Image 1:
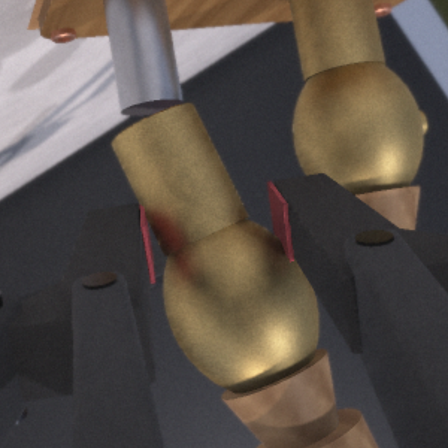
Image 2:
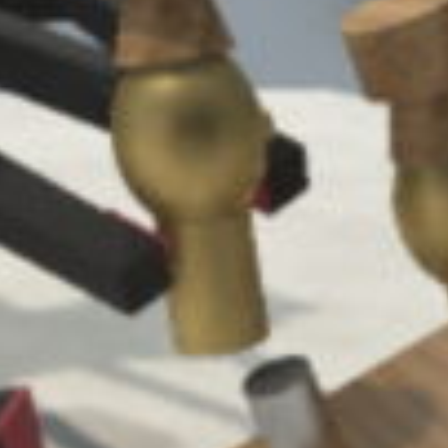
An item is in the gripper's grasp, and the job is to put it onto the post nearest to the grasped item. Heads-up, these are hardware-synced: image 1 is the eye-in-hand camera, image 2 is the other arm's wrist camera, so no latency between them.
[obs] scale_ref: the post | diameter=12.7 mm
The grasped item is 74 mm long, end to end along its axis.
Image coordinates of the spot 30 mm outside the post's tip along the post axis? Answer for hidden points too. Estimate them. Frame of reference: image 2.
(210, 223)
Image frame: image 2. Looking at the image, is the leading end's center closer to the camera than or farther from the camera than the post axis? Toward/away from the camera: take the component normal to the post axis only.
Farther
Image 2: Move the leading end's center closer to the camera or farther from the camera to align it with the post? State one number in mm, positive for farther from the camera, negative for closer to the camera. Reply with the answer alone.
-9.3
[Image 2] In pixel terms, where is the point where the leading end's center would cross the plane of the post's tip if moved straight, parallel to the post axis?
(234, 367)
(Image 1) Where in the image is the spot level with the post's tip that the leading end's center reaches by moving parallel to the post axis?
(147, 95)
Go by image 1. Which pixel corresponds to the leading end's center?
(151, 124)
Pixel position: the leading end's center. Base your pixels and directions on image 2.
(223, 342)
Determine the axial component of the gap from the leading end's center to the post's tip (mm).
5.4 mm
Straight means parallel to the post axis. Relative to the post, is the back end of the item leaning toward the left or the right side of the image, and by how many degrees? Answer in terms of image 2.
Toward the right side, 14 degrees
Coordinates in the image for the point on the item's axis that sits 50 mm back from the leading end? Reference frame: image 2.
(175, 53)
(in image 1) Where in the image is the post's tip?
(151, 107)
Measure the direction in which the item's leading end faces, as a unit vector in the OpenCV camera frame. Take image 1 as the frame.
[-0.42, -0.89, 0.15]
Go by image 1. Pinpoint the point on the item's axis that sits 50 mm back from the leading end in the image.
(274, 375)
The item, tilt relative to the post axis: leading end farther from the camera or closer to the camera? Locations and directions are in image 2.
Closer
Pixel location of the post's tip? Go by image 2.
(275, 375)
